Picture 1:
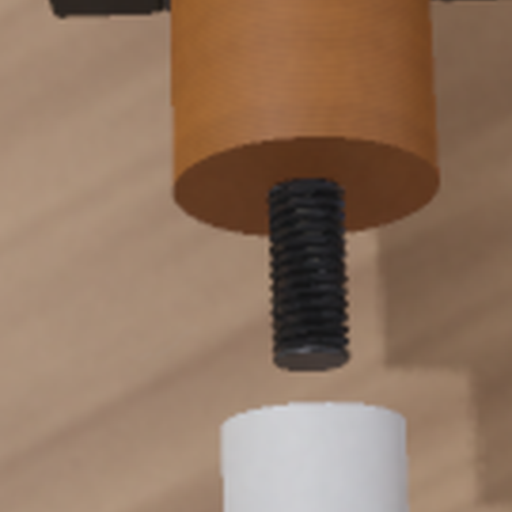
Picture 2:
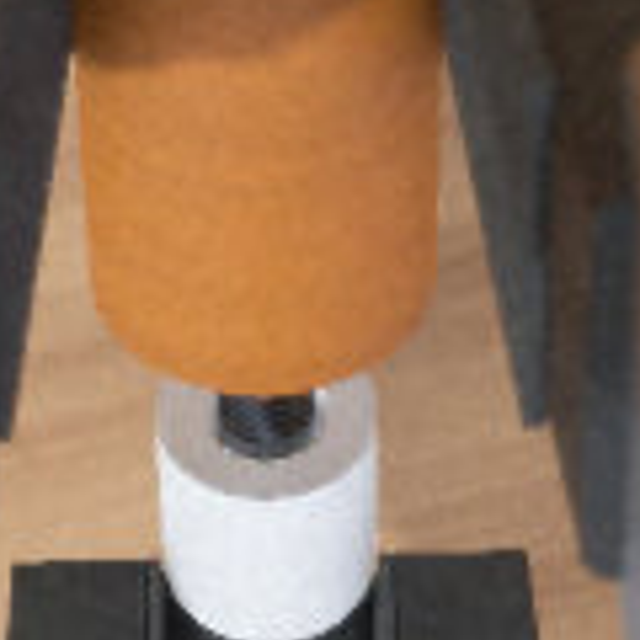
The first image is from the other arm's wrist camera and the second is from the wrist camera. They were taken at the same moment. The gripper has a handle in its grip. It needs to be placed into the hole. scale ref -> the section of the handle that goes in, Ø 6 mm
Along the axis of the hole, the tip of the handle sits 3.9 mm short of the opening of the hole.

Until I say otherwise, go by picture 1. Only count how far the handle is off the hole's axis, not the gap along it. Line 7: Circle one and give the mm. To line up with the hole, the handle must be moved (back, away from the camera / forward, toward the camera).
Back, away from the camera, 4 mm
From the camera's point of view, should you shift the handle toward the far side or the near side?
The far side
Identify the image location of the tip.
(311, 362)
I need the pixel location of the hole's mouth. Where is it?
(313, 425)
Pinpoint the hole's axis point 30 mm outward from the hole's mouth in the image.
(301, 49)
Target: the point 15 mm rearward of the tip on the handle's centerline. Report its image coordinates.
(305, 167)
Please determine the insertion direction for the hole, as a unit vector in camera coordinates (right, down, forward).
[0.03, 0.99, -0.10]
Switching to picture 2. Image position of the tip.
(266, 415)
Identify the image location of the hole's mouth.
(266, 410)
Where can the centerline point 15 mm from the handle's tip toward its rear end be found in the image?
(262, 238)
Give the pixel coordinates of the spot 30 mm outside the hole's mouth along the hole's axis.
(257, 47)
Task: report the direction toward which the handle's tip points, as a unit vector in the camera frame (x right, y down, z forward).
[0.02, 0.82, 0.57]
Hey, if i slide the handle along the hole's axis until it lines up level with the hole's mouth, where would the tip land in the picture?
(267, 457)
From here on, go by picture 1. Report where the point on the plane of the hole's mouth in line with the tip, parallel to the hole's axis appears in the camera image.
(313, 414)
